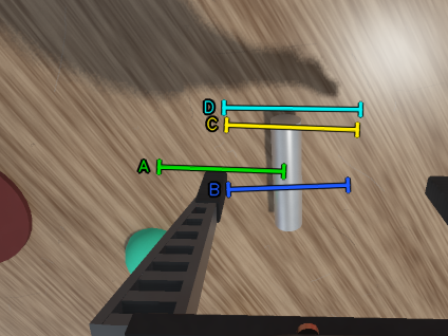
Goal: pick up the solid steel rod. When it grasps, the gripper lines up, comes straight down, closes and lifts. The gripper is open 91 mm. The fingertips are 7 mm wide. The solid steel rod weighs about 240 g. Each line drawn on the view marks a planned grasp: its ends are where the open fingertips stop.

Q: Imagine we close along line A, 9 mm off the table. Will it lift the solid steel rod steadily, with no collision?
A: No
